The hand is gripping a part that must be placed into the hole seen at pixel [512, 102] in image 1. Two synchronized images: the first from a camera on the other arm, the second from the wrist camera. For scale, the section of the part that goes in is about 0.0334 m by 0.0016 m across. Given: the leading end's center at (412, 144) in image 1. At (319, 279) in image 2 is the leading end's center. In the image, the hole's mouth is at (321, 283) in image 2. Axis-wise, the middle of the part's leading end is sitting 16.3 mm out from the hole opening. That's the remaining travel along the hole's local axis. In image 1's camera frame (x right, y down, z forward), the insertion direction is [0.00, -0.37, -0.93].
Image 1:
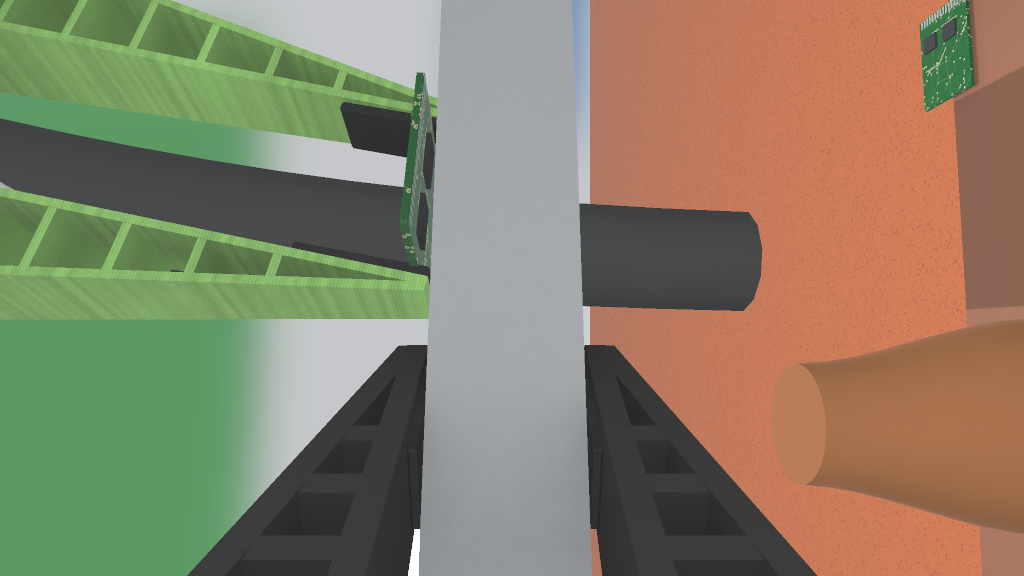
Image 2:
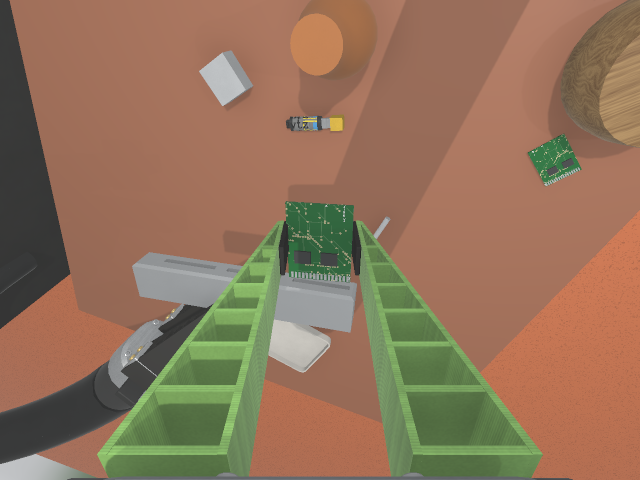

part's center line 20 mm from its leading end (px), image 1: (423, 199)
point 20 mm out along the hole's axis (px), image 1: (512, 164)
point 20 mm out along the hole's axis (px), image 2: (322, 255)
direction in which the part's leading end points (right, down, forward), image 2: [0.00, 0.88, 0.47]
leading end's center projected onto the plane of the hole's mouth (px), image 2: (318, 302)
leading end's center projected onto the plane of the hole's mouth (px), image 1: (401, 91)
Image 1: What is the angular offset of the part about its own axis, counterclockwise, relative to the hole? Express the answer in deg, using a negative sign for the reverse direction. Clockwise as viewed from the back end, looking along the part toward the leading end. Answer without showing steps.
2
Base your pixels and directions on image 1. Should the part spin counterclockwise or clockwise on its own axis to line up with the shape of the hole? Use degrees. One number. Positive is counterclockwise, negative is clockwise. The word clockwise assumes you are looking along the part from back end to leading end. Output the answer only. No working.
-2
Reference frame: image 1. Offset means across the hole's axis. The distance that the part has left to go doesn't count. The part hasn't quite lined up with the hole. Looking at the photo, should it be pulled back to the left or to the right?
It should be pulled back to the right.
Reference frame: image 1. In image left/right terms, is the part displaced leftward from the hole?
Yes
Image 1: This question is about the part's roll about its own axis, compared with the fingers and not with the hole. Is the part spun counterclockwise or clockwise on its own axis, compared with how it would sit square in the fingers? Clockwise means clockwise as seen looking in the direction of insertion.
clockwise
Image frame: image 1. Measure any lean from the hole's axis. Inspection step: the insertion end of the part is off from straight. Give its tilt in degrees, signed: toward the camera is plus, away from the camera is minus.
-2°
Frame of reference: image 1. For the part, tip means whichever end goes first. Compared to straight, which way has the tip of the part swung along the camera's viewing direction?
Away from the camera
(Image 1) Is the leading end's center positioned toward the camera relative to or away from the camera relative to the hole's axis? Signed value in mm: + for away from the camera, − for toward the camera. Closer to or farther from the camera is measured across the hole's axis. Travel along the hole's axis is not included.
4.2
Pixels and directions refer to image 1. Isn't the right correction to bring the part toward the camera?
Yes
